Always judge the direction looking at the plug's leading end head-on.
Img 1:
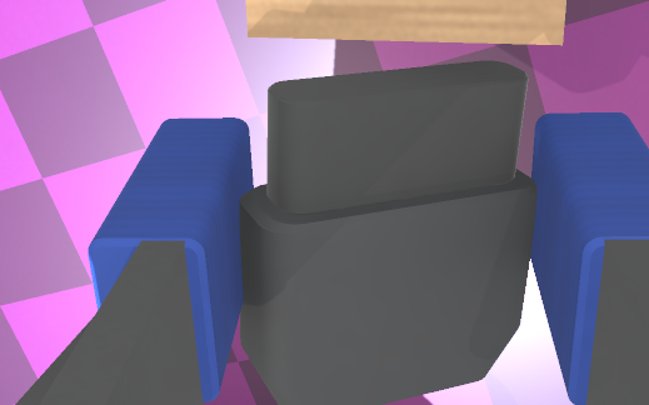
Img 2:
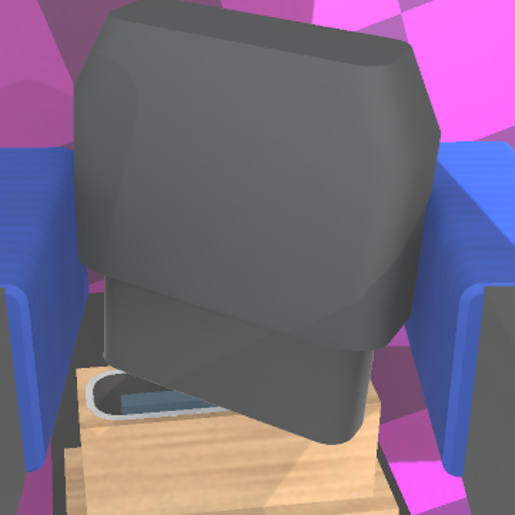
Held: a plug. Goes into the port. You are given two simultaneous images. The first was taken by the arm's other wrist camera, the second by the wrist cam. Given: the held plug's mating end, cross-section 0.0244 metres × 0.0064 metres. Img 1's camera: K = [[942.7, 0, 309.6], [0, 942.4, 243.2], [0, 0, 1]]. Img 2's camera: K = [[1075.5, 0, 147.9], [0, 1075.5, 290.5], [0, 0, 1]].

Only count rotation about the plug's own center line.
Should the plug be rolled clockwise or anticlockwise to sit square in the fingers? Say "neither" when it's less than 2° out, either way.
clockwise
